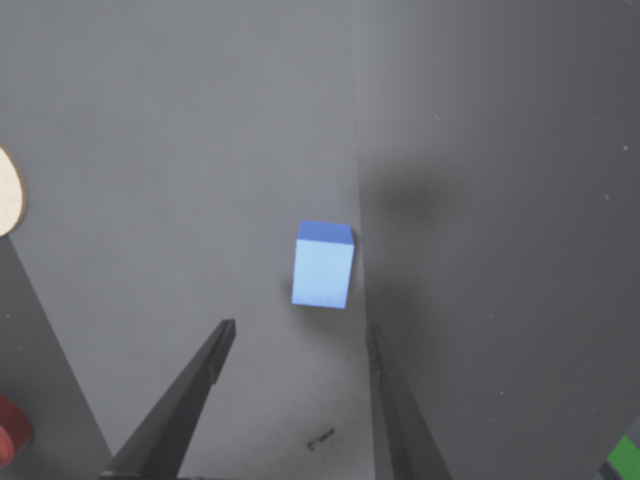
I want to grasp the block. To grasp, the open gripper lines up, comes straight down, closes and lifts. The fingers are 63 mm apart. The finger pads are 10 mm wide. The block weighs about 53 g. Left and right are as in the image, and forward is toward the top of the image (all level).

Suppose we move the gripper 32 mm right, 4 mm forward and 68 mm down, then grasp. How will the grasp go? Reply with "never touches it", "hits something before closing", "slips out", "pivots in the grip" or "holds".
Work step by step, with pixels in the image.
Open fingertips: (308, 260) and (401, 262)
Their height above the table: 19 mm
Way in: a finger hits the block at (303, 266).
Answer: hits something before closing

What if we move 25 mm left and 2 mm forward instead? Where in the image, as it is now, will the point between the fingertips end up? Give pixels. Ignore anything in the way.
(248, 324)

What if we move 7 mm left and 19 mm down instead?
(289, 306)

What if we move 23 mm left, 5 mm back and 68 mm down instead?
(274, 273)

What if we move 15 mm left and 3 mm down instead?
(270, 323)
